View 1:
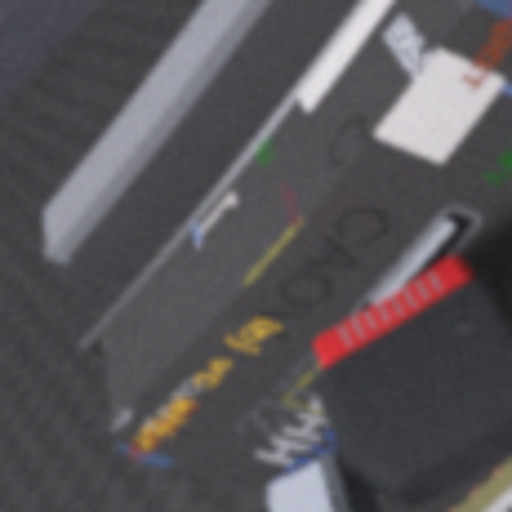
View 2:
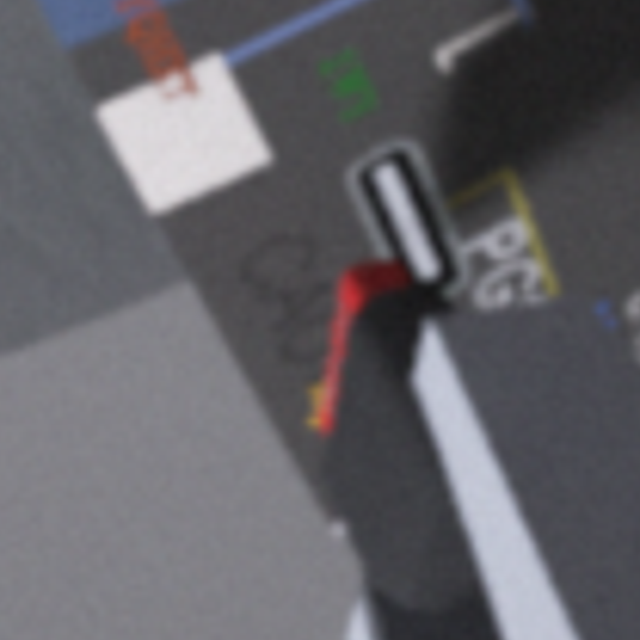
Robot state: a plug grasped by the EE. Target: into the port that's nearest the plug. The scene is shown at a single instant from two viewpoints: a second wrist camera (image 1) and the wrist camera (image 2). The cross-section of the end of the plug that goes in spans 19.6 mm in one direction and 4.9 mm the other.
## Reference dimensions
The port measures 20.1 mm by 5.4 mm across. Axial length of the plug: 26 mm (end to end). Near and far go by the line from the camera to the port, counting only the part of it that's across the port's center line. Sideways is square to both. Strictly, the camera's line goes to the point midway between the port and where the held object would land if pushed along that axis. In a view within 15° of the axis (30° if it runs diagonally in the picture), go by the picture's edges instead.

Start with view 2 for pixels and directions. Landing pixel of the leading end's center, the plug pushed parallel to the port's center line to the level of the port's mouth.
(321, 269)
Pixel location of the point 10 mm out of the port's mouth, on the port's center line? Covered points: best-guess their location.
(448, 290)
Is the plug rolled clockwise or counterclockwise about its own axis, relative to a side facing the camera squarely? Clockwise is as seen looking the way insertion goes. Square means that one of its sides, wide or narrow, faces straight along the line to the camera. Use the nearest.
clockwise
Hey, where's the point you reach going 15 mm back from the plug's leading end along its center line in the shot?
(416, 453)
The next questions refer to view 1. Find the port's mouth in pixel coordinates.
(415, 270)
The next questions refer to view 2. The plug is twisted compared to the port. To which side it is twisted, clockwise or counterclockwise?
Clockwise
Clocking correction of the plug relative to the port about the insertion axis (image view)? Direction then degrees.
CCW 25 deg
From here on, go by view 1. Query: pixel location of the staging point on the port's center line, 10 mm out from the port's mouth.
(440, 318)
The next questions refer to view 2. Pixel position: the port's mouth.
(410, 228)
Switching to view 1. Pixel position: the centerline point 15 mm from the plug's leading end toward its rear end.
(436, 391)
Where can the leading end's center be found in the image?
(392, 307)
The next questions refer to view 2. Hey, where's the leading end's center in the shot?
(358, 344)
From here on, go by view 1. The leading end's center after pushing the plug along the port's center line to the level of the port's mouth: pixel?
(366, 251)
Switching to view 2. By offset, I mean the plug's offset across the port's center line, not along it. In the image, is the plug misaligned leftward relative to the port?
Yes
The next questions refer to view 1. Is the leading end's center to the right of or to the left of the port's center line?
left
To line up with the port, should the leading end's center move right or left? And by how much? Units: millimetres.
4 mm right
